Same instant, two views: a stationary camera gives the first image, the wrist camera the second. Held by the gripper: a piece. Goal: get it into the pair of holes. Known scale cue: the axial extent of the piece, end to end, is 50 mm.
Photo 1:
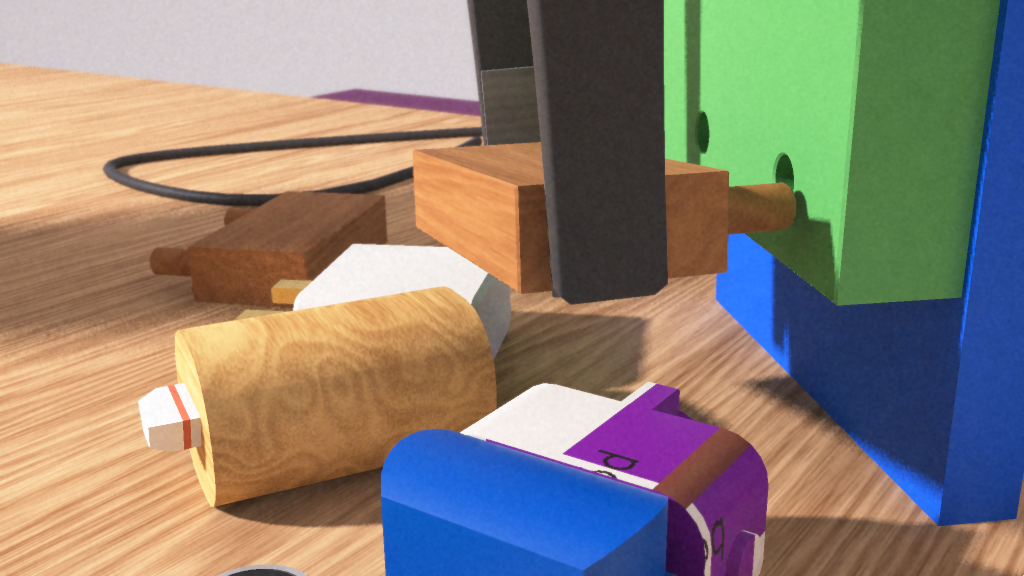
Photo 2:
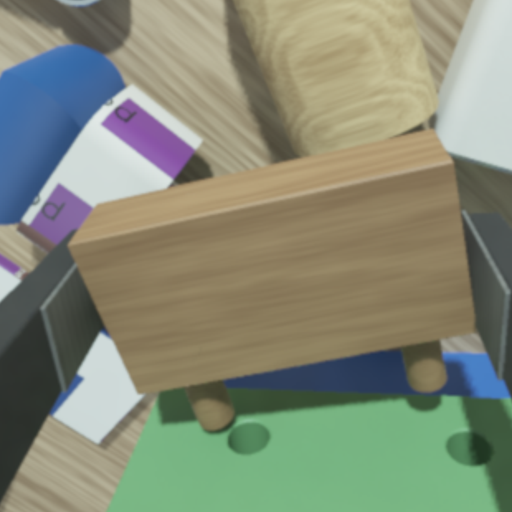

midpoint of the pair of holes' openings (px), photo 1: (738, 154)
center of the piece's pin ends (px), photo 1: (718, 190)
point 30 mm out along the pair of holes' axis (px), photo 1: (582, 161)
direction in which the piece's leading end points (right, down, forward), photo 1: [0.95, -0.10, 0.30]
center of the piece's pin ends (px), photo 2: (320, 399)
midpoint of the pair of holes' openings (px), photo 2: (356, 441)
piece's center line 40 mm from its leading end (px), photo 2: (270, 232)
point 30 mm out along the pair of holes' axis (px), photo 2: (353, 319)
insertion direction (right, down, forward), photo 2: [0.06, 0.89, 0.45]
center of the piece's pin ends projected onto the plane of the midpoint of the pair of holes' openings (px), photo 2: (321, 421)
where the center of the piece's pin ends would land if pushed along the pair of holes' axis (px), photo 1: (750, 188)
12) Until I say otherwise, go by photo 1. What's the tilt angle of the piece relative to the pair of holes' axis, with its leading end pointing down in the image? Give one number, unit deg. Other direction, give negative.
-1
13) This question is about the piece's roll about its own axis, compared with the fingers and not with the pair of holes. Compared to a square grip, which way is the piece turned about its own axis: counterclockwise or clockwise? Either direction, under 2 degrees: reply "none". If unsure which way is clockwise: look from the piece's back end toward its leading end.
none
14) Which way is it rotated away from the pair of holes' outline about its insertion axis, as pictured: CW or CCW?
CCW
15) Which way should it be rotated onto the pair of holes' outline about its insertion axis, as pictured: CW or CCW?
CW
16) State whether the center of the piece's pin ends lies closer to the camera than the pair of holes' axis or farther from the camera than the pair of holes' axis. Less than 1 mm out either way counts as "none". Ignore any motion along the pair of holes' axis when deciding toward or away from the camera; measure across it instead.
closer
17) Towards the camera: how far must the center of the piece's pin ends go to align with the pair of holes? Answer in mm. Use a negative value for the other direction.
-6.1
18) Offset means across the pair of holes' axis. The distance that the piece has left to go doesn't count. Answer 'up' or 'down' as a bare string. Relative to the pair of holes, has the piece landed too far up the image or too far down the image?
down
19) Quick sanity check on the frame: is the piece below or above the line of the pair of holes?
Below
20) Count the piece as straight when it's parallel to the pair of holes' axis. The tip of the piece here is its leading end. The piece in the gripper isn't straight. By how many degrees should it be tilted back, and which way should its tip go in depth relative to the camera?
10°, tip toward the camera
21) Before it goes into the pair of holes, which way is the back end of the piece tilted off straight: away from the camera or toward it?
The back end is tilted 10° toward the camera.
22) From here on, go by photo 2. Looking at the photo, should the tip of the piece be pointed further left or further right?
It should be pointed further left.
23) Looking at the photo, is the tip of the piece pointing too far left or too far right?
It's pointing too far right.
